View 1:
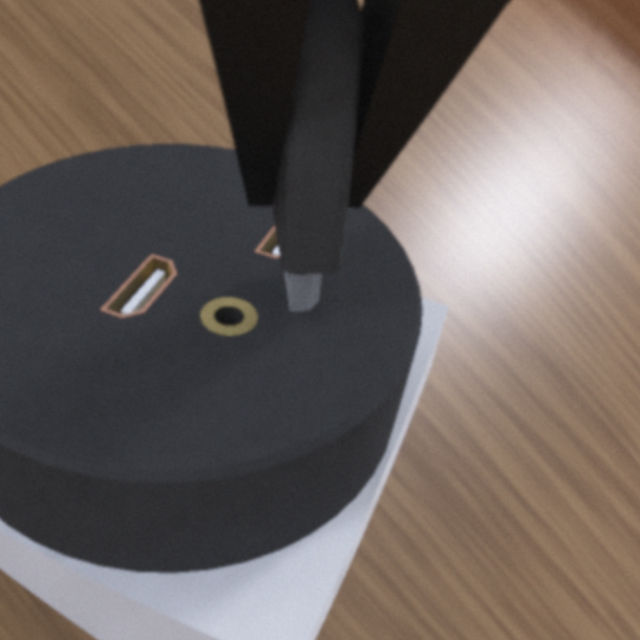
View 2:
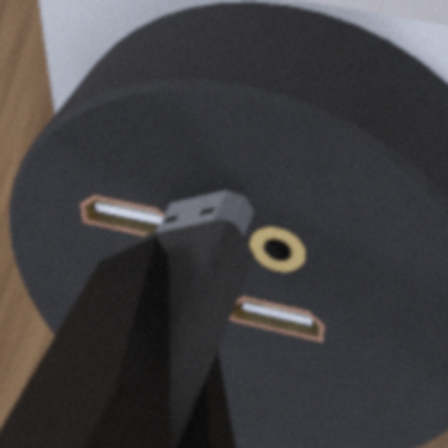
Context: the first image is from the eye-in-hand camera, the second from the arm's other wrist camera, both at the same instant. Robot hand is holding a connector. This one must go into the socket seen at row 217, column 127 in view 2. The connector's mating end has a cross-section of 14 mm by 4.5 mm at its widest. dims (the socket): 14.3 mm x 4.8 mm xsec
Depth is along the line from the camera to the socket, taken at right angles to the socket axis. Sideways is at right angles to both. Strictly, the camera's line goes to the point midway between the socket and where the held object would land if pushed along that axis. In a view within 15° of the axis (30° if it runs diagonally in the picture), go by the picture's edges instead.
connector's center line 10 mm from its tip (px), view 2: [183, 254]
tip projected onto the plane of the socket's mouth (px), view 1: [298, 291]
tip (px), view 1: [299, 281]
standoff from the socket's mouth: 1.9 mm
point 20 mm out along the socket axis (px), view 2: [72, 306]
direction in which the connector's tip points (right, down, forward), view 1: [0.04, 0.76, 0.65]
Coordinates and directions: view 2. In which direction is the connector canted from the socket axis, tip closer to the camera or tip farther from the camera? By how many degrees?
closer, 1°
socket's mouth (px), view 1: [289, 232]
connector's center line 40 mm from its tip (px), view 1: [315, 32]
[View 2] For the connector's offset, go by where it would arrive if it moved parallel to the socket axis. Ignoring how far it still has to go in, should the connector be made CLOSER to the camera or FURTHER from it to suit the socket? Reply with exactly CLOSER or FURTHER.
FURTHER
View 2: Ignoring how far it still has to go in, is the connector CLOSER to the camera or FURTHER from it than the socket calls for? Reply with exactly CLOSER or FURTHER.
CLOSER
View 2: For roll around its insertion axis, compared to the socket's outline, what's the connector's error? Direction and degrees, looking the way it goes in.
Counterclockwise 28°
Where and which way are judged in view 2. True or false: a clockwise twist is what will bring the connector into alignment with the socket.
True
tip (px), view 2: [206, 207]
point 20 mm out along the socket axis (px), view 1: [299, 128]
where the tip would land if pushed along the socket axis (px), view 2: [211, 199]
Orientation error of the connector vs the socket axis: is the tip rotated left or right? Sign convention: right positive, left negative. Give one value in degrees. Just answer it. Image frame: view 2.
-2
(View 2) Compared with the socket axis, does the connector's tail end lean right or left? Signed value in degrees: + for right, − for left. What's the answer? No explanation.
+2
